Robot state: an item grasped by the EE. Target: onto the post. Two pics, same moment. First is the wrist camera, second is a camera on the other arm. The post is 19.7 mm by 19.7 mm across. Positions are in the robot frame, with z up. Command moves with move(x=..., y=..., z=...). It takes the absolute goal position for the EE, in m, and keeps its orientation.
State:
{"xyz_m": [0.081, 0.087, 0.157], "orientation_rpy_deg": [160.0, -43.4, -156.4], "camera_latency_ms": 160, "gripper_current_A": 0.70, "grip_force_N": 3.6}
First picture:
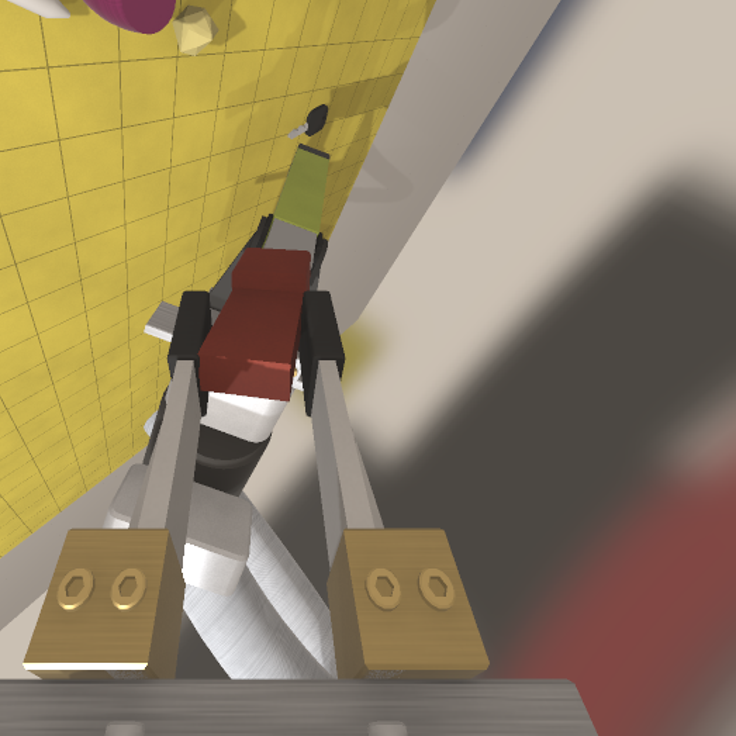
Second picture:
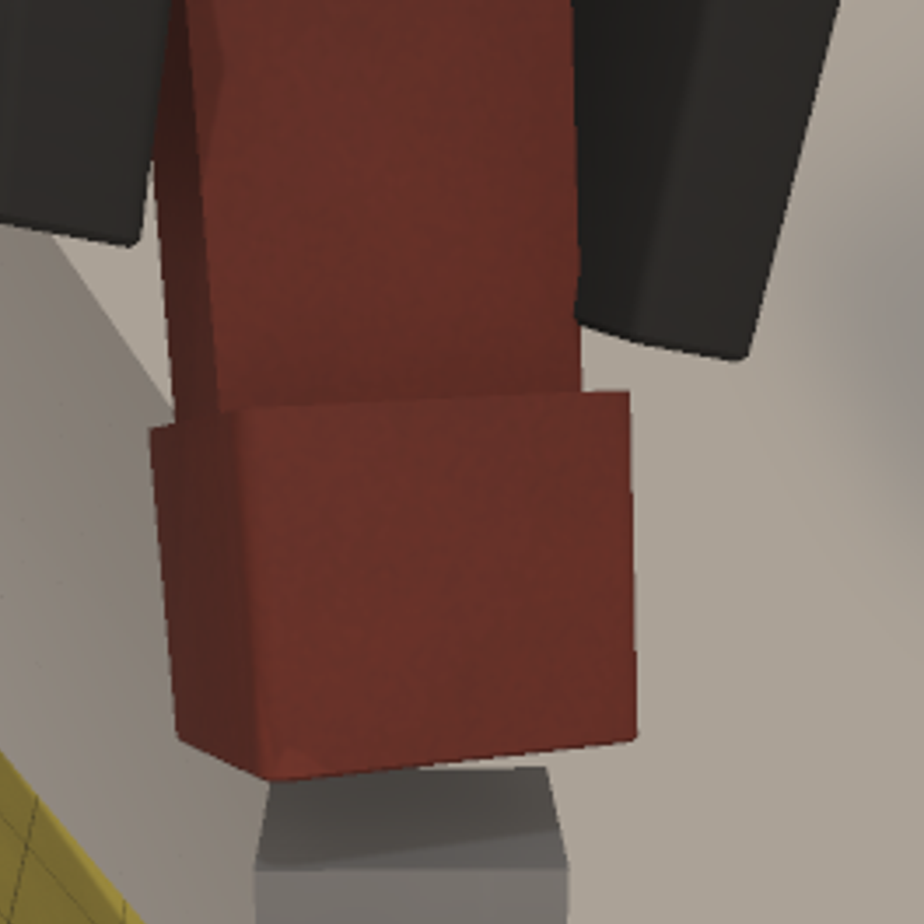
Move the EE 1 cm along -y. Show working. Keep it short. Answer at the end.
Now at [0.081, 0.087, 0.157]
Move by [0.000, -0.010, 0.000]
x: 0.081 + 0.000 = 0.081
y: 0.087 - 0.010 = 0.077
z: 0.157 + 0.000 = 0.157
Answer: move(x=0.081, y=0.077, z=0.157)
